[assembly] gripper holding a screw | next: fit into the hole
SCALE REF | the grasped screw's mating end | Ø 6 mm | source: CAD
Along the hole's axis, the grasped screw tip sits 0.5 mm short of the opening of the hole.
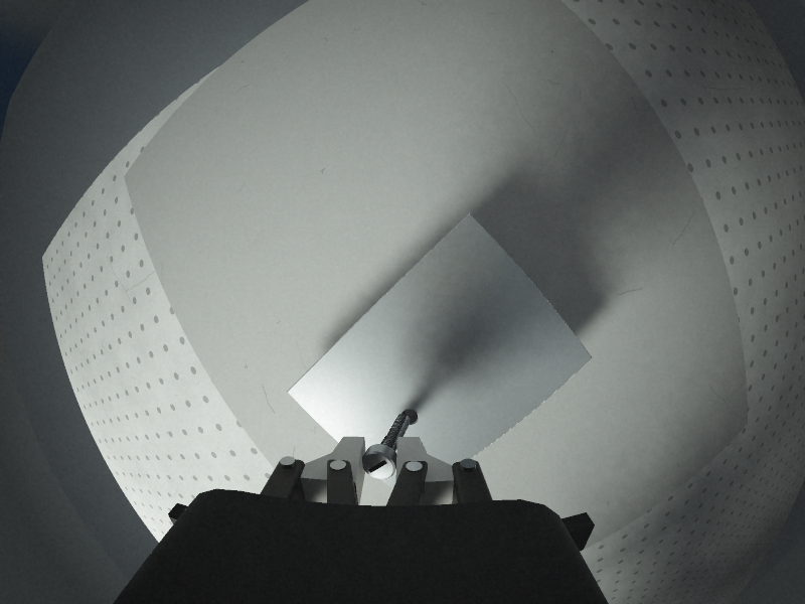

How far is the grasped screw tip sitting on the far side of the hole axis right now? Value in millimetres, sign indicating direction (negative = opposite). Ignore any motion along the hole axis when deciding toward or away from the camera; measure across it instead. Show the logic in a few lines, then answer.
Leading end at (403, 419), hole at (409, 416)
Gap along the axis ≈ 0.5 mm
Pushed straight in, it lands at (403, 418)
Its miss has a component of 3.3 px away from the camera
Scale that way ≈ 2.12 px/mm
Offset = 3.3 / 2.12 = 1.6 mm
=> 1.6

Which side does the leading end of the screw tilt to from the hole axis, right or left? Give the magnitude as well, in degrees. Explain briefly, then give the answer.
Leading end at (403, 419)
30 mm back along its center line: (380, 461)
If it were straight, that would be at (392, 463)
The difference has a component of 12.3 px left
At about 3.12 px/mm, that's 12.3 / 3.12 = 3.9 mm
Its tail end leans asin(3.9 / 30) = 7° that way, so its leading end points right
=> 7 degrees right

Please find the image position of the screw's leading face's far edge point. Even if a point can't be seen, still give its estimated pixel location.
(402, 425)

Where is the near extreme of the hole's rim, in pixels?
(411, 410)

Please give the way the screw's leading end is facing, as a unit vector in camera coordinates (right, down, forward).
[0.25, -0.13, 0.96]

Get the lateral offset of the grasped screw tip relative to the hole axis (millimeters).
2.7
